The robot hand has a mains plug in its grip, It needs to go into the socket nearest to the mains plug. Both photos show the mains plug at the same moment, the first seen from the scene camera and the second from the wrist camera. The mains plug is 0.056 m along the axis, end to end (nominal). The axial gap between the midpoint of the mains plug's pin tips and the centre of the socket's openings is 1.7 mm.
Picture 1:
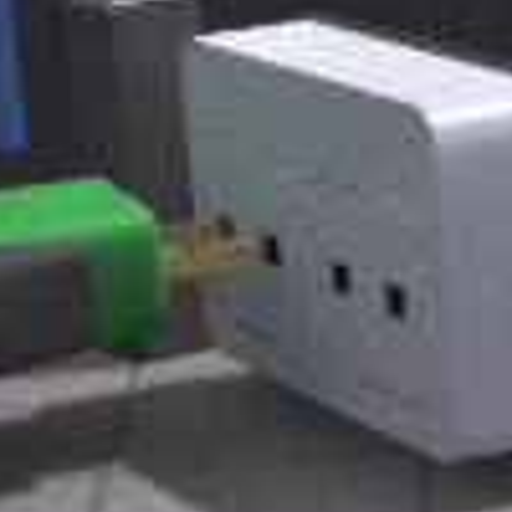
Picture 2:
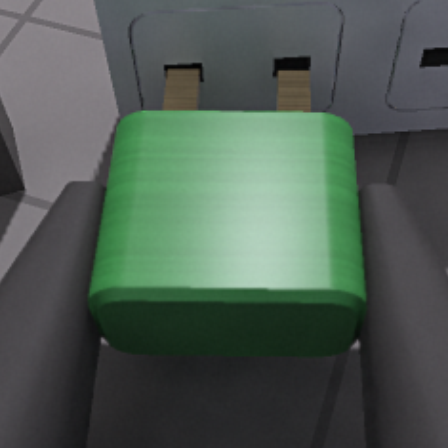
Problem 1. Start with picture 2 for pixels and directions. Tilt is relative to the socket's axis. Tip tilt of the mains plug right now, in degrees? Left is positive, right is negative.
-6°
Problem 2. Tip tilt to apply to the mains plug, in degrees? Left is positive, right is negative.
+6°
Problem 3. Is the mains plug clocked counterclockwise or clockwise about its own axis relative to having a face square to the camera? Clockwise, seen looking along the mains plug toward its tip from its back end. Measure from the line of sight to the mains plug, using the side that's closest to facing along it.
counterclockwise
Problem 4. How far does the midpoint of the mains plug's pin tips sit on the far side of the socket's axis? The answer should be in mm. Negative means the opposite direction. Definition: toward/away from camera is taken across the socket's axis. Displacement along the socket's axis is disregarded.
0
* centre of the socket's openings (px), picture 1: (248, 240)
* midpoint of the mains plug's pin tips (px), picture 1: (239, 241)
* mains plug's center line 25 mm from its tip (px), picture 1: (99, 260)
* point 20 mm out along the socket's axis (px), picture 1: (140, 258)
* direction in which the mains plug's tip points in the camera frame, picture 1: [0.96, -0.17, 0.23]
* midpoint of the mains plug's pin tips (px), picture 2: (238, 75)
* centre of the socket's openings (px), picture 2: (238, 70)
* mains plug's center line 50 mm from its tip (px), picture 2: (229, 297)
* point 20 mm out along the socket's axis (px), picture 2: (246, 146)
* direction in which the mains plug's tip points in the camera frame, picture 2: [0.01, -0.81, 0.58]
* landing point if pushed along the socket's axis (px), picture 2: (238, 69)
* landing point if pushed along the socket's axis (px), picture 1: (248, 239)
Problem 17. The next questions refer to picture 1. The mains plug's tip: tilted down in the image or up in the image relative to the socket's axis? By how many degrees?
down, 2°
